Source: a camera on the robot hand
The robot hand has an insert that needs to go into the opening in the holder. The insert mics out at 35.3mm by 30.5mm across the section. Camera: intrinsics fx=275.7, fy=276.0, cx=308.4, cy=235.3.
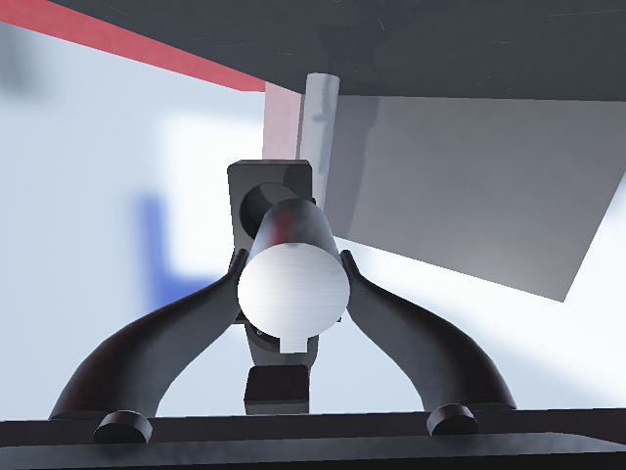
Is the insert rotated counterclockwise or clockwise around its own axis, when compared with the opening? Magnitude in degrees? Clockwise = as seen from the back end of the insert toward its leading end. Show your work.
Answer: Across its leading end, its midline runs from (261, 231) to (328, 232)
Matched to the opening, that would run from (261, 232) to (328, 231)
So it's rolled about 1° clockwise
Answer: 1° clockwise

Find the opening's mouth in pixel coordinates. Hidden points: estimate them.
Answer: (271, 215)

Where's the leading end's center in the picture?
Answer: (295, 231)

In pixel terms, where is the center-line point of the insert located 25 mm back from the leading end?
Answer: (294, 254)

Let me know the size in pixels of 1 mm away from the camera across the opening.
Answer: 1.8

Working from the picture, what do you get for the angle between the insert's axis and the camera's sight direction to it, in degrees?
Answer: 20

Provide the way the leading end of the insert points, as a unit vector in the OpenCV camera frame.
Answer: [-0.04, -0.35, 0.94]

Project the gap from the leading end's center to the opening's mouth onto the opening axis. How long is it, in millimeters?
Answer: 24.8 mm

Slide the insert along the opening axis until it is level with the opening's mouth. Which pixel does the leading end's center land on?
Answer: (295, 216)
